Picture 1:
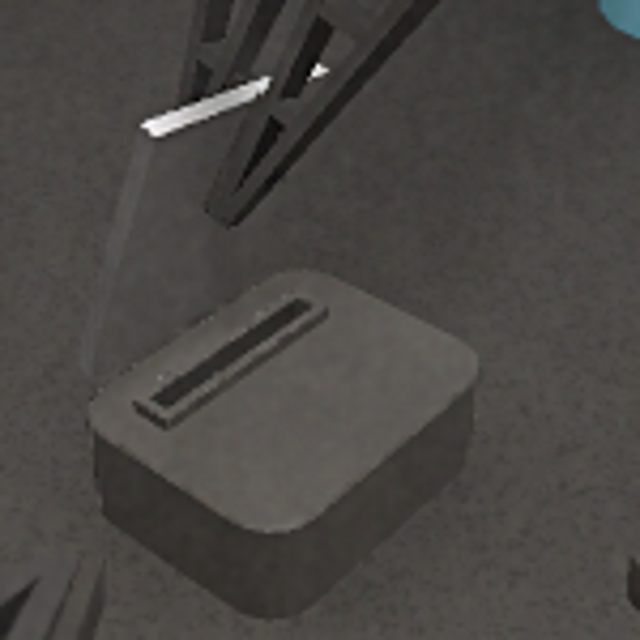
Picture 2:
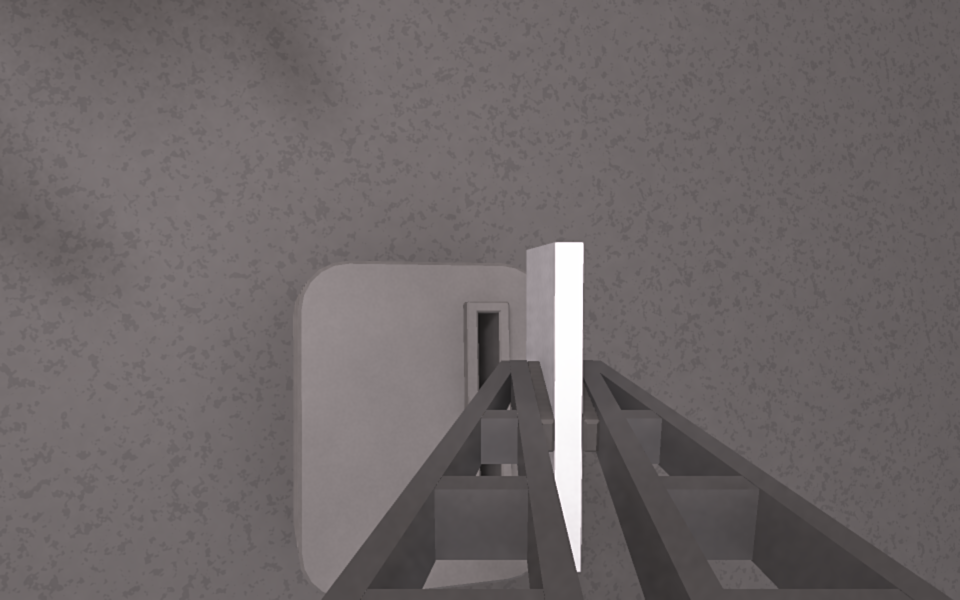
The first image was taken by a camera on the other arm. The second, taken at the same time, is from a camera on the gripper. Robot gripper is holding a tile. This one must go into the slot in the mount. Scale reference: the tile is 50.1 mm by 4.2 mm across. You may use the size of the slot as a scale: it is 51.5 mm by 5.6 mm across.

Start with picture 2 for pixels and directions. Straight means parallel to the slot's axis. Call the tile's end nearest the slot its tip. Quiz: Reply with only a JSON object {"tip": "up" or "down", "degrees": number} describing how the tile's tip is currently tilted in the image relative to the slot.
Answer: {"tip": "up", "degrees": 9.2}

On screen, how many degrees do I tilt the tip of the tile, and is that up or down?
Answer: 9.2°, down

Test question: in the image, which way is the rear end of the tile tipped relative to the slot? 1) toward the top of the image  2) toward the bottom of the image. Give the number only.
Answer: 2

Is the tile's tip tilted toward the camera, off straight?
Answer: No.

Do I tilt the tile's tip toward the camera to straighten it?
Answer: Yes.

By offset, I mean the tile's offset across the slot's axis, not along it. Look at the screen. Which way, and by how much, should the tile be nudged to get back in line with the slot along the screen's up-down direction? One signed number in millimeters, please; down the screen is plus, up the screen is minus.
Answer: +16 mm

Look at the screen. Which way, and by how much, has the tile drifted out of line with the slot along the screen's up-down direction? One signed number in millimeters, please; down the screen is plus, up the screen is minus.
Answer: -16 mm

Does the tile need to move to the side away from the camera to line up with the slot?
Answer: No

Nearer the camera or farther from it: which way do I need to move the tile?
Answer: Nearer the camera.

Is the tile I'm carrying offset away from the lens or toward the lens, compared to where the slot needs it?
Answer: It's offset away from the lens.
